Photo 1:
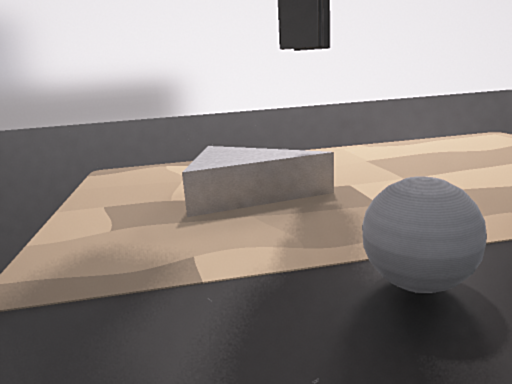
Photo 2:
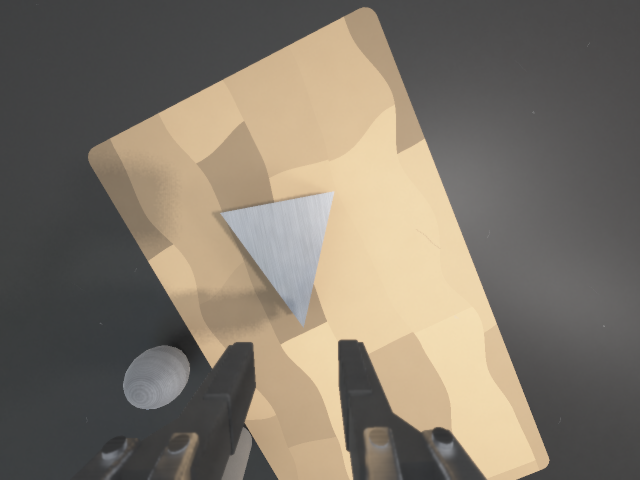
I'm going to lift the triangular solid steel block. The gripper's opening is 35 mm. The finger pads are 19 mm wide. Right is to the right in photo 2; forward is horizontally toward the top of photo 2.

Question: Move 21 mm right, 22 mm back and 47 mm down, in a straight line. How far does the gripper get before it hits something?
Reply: All the way

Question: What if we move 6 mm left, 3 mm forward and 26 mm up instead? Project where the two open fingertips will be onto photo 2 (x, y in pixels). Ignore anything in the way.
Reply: (216, 409) and (326, 406)

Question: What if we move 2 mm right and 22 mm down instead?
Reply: (269, 337) and (338, 335)
